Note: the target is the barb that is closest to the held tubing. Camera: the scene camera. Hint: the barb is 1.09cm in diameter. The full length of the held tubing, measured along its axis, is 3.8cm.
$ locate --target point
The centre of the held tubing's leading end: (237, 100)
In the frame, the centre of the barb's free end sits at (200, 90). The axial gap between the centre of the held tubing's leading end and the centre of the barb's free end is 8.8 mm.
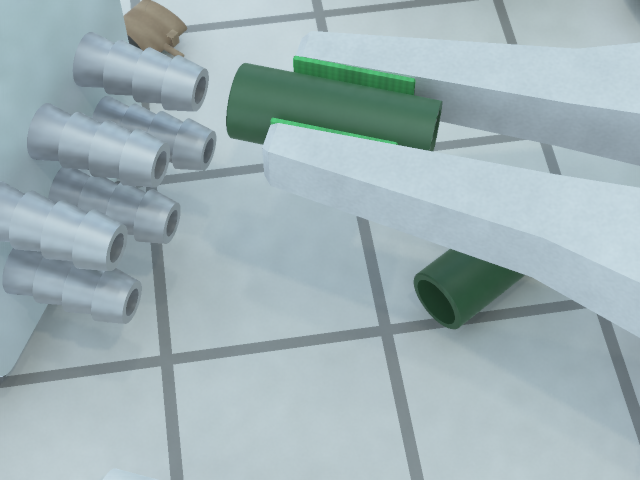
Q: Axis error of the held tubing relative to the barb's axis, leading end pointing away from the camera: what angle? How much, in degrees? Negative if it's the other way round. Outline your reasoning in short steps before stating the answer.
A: Leading end at (237, 100)
30 mm back along its center line: (392, 131)
If it were straight, that would be at (389, 141)
The difference has a component of 1.0 px away from the camera
At about 0.77 px/mm, that's 1.0 / 0.77 = 1.3 mm
Its tail end leans asin(1.3 / 30) = 2° that way, so its leading end points towards the camera
=> -2
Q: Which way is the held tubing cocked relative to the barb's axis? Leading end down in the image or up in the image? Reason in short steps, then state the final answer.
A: Leading end at (237, 100)
30 mm back along its center line: (392, 131)
If it were straight, that would be at (389, 141)
The difference has a component of 10.9 px up in the image
At about 5.46 px/mm, that's 10.9 / 5.46 = 2.0 mm
Its tail end leans asin(2.0 / 30) = 4° that way, so its leading end points down in the image
=> down
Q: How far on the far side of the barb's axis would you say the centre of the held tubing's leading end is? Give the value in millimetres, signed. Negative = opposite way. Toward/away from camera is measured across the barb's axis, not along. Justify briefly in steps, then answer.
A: Leading end at (237, 100), barb at (200, 90)
Gap along the axis ≈ 8.8 mm
Pushed straight on, it lands at (193, 88)
Its miss has a component of 6.5 px towards the camera
Scale that way ≈ 1.66 px/mm
Offset = 6.5 / 1.66 = 3.9 mm
=> -3.9
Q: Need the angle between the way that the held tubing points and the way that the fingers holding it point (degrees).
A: 0
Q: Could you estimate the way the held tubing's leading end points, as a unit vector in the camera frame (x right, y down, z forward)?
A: [-0.97, -0.21, 0.14]
